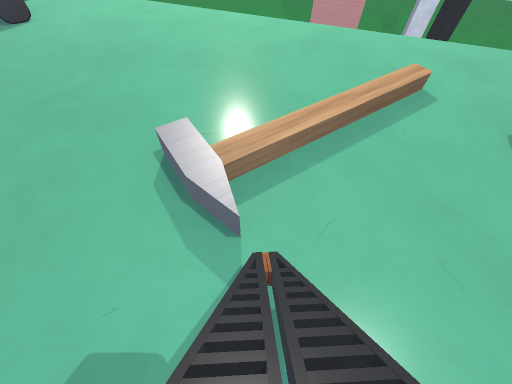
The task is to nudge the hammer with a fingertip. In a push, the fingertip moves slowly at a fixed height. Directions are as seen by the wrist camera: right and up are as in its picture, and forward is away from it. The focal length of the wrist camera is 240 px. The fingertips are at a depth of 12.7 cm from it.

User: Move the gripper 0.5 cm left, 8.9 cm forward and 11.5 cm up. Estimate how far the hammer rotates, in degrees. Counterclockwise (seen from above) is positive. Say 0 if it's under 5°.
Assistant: 39

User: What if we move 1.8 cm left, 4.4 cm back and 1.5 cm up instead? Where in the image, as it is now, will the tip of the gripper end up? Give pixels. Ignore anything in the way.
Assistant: (216, 251)
